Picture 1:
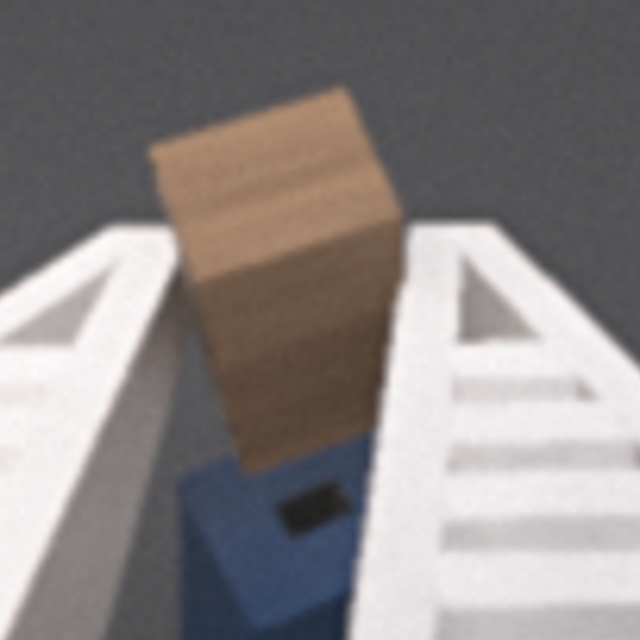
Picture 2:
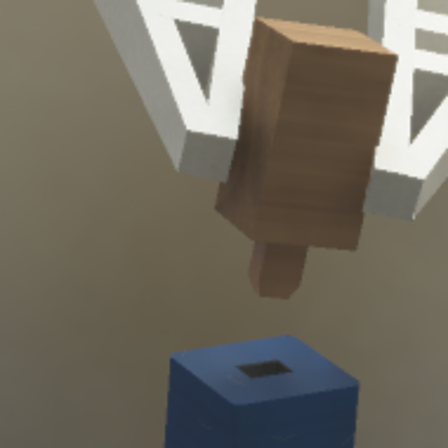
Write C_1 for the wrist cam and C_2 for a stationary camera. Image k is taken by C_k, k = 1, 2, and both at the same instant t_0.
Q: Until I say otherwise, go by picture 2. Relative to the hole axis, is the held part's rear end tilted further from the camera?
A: Yes

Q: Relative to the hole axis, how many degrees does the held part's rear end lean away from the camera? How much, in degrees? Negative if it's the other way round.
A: 5.8

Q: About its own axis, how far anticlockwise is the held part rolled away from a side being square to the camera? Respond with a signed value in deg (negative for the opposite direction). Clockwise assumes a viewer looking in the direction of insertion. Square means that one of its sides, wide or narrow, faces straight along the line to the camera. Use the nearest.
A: 26.7

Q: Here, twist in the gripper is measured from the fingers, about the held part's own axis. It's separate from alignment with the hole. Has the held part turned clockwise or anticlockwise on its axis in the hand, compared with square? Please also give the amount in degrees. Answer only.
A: Anticlockwise, 21.9 degrees

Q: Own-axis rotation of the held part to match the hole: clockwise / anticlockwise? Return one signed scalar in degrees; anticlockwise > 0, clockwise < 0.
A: 9.6

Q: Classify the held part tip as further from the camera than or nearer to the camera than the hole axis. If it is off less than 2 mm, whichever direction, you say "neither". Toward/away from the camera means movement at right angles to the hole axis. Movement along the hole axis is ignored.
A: neither
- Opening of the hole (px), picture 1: (313, 508)
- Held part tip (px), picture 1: (318, 438)
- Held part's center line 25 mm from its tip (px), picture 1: (278, 210)
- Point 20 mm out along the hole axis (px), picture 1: (327, 327)
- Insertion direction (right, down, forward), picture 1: [-0.12, 0.75, 0.65]
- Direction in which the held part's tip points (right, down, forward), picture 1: [0.01, 0.69, 0.73]
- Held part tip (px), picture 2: (270, 294)
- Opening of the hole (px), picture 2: (264, 368)
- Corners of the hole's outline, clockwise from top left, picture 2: (236, 366), (276, 360), (292, 371), (251, 377)
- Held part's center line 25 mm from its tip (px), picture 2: (320, 61)
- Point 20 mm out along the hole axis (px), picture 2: (278, 186)
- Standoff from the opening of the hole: 8 mm
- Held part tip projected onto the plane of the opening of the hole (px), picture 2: (264, 369)
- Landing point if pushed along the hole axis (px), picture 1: (313, 507)
